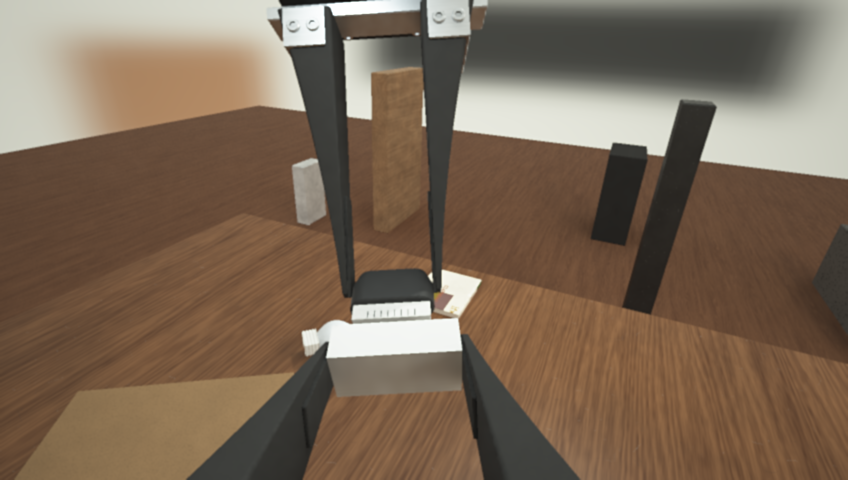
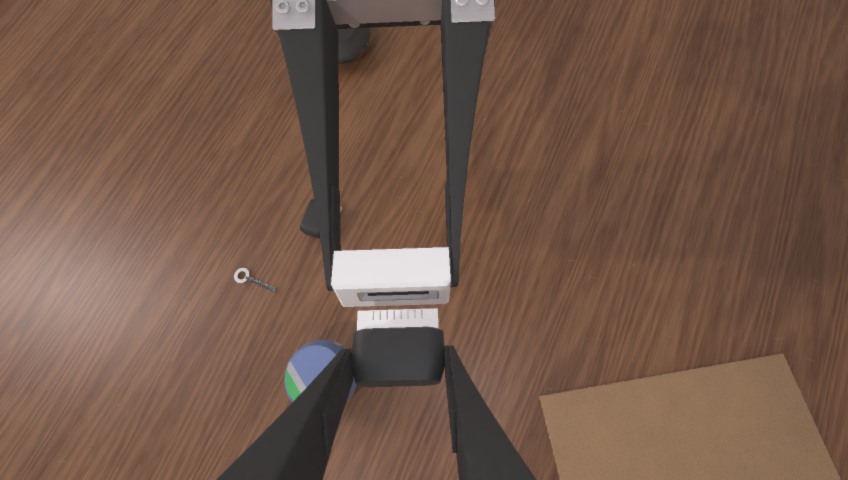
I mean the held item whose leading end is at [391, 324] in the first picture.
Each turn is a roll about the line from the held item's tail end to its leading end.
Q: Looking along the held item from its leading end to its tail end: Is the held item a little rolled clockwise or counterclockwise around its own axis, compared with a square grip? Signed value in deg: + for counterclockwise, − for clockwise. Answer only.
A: 0

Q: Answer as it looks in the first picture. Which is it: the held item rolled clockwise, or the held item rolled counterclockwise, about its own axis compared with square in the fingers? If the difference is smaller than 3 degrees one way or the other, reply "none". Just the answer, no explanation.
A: none
